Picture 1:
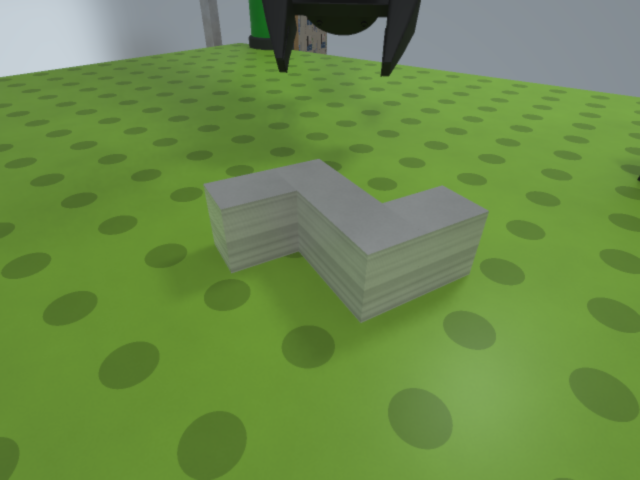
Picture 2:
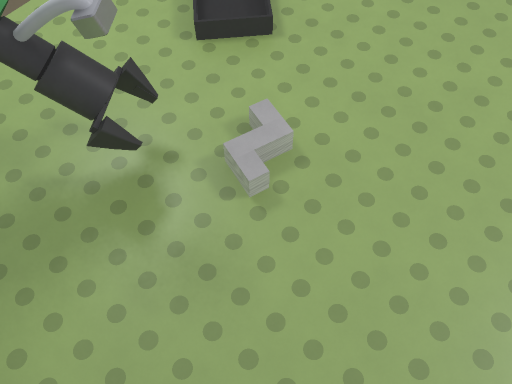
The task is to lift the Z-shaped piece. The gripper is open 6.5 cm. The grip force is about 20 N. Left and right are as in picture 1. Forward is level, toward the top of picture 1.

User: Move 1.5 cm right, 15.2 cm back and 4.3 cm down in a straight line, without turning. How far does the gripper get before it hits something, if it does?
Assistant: About 10.3 cm
